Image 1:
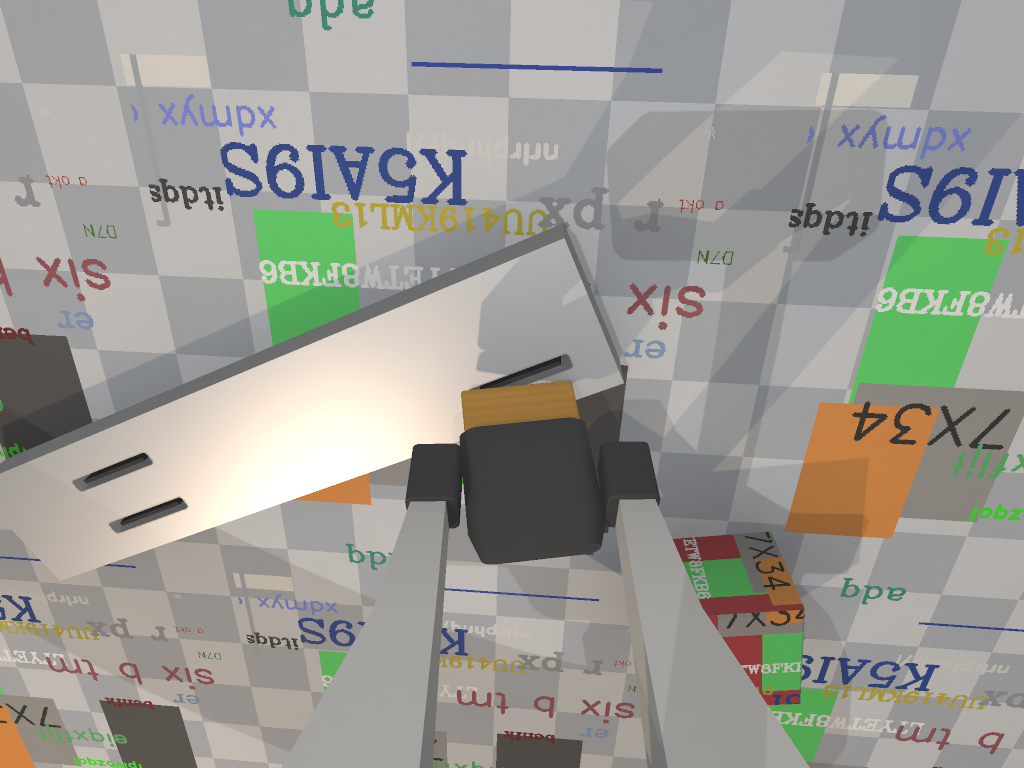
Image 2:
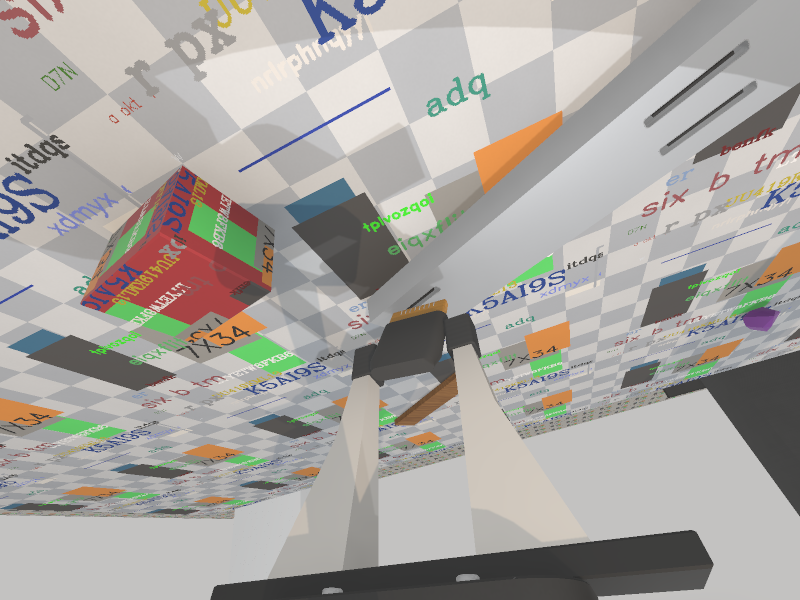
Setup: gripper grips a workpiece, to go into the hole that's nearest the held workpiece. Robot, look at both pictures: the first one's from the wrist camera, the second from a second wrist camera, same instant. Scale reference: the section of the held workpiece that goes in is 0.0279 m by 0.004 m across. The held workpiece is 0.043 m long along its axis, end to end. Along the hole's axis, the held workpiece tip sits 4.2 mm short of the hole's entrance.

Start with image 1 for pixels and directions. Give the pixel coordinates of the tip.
[516, 389]
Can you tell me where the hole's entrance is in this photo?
[519, 379]
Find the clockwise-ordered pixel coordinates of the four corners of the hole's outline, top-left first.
[466, 390], [567, 353], [573, 367], [473, 403]
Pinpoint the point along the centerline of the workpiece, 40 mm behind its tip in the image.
[539, 542]
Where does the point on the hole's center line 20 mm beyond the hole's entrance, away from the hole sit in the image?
[514, 418]
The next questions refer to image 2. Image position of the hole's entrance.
[417, 303]
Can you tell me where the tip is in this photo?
[419, 309]
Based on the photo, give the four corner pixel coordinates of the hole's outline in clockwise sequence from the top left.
[396, 317], [435, 286], [441, 288], [402, 319]
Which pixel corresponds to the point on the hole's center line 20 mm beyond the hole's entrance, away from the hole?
[426, 338]
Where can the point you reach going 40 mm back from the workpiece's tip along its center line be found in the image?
[403, 365]
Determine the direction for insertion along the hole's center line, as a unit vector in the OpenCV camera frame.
[-0.17, -0.79, 0.59]
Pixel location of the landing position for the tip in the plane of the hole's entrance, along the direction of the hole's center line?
[418, 302]
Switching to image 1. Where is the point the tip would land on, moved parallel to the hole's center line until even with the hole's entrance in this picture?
[517, 381]
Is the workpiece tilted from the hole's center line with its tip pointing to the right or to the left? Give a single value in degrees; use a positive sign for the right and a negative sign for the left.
-13
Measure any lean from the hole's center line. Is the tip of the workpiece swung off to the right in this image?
No.
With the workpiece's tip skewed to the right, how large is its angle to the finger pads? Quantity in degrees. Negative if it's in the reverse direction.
-6
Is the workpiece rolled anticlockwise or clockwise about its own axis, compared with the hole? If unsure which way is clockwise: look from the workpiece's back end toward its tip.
clockwise
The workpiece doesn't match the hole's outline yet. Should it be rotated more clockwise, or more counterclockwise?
It should be rotated more counterclockwise.
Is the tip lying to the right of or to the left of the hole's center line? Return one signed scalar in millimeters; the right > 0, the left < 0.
-0.4
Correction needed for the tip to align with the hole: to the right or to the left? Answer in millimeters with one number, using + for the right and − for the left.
0.4
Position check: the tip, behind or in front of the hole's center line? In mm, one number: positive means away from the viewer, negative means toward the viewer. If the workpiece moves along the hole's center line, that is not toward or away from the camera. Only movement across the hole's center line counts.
0.8
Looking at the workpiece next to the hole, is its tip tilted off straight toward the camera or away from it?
Its tip is tilted off toward the camera.
